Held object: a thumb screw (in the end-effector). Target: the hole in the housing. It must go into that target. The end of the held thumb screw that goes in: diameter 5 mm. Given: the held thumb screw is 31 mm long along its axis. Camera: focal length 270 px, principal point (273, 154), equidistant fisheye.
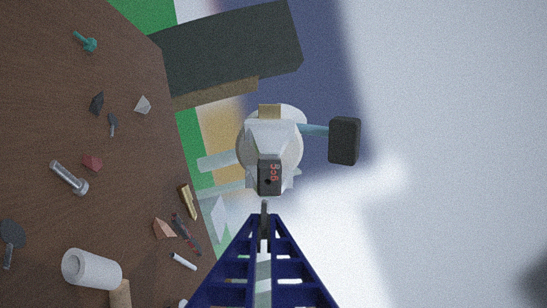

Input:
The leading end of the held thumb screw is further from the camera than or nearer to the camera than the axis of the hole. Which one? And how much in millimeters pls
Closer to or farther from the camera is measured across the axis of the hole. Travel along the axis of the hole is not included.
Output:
Further, 0.7 mm
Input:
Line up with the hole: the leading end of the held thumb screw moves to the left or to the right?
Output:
Right
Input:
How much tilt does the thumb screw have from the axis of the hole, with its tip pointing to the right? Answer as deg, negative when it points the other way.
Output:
1
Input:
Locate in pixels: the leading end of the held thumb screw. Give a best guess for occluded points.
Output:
(265, 202)
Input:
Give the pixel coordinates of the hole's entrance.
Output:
(267, 182)
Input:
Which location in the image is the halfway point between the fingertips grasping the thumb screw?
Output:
(264, 218)
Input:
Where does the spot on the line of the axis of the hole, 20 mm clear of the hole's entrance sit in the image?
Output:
(267, 194)
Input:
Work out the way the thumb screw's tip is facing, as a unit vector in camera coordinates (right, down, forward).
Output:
[-0.01, -0.32, 0.95]
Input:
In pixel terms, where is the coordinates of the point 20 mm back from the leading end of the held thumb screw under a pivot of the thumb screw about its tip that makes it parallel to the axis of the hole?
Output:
(264, 218)
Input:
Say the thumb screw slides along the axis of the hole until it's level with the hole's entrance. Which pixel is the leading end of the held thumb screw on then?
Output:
(265, 182)
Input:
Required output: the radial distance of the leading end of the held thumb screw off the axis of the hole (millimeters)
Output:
1.6 mm
